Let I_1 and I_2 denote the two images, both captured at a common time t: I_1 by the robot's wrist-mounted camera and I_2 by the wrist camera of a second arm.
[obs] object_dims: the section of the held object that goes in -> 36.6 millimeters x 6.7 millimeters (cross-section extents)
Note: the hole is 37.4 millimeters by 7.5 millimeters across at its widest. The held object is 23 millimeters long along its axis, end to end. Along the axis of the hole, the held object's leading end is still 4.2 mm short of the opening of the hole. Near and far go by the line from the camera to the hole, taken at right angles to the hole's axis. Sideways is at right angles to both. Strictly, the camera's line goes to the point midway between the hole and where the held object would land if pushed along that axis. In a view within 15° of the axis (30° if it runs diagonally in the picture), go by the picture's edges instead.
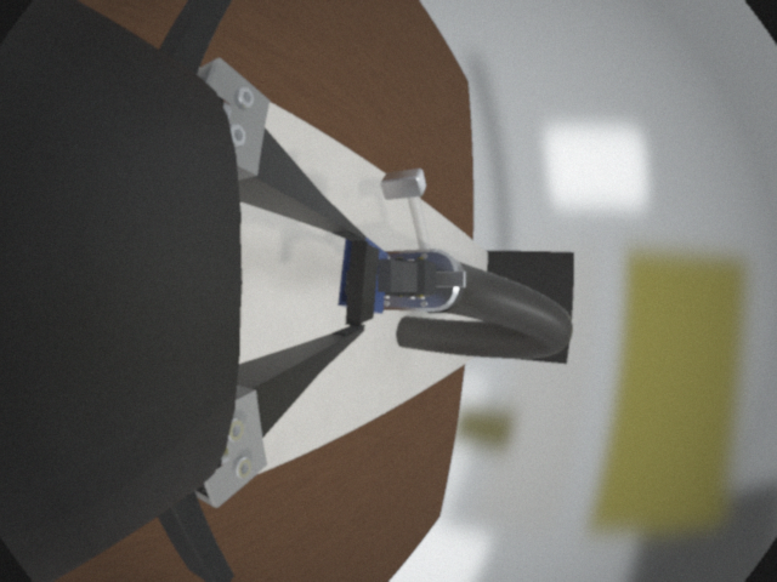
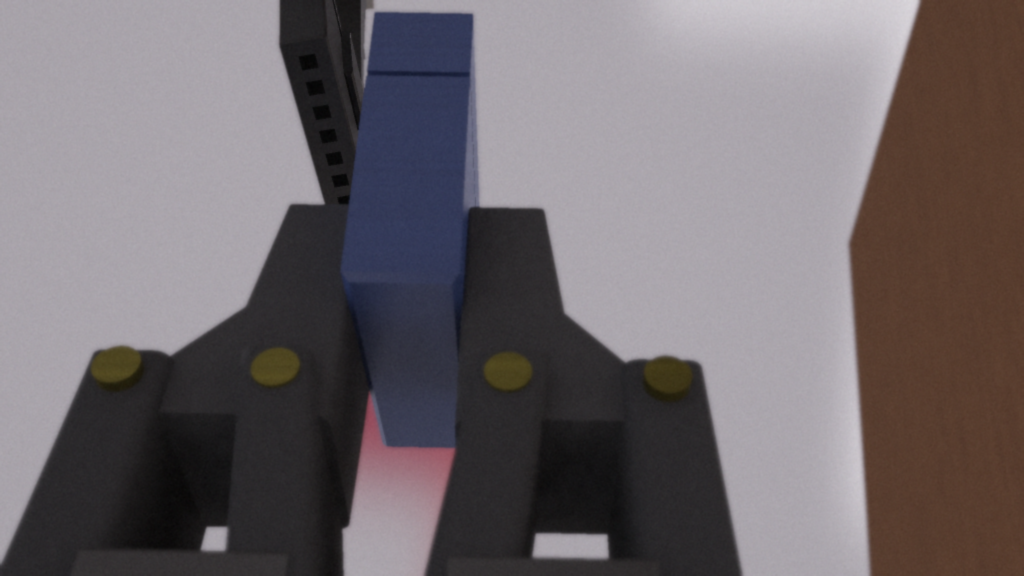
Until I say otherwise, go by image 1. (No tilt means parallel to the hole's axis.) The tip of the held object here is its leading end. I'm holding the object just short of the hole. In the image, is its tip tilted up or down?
Up
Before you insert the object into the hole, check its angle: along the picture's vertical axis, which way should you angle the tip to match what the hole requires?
Down
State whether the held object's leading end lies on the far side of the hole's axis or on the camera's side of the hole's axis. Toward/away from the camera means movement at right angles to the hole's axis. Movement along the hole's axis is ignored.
camera's side
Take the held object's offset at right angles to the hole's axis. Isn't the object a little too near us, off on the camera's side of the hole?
Yes
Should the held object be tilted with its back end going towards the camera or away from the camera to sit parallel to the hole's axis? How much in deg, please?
away, 14.2°
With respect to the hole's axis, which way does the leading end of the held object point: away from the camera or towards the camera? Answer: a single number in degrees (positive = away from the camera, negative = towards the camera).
14.2
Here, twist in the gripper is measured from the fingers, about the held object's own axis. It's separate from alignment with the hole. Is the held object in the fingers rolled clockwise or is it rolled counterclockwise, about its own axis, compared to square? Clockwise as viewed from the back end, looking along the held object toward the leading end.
clockwise
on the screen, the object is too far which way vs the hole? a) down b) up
a
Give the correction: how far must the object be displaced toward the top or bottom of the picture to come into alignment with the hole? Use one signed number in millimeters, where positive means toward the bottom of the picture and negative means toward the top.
-2.0 mm
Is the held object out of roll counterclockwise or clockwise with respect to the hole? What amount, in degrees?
clockwise, 4.5°
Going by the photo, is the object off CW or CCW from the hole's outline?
It's off 4.5° CW.
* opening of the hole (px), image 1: (349, 269)
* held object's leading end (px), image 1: (370, 283)
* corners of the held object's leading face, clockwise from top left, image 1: (367, 248), (379, 248), (373, 319), (361, 317)
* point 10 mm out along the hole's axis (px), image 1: (340, 264)
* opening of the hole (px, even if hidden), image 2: (434, 127)
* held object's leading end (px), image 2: (331, 147)
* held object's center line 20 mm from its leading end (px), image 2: (327, 72)
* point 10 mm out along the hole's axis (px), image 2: (438, 74)
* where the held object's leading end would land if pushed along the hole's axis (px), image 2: (328, 169)
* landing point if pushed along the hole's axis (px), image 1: (373, 285)
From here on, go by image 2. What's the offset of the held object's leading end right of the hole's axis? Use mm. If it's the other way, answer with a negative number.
-14.0
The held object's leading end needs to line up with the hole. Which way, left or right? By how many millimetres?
right, 14.0 mm
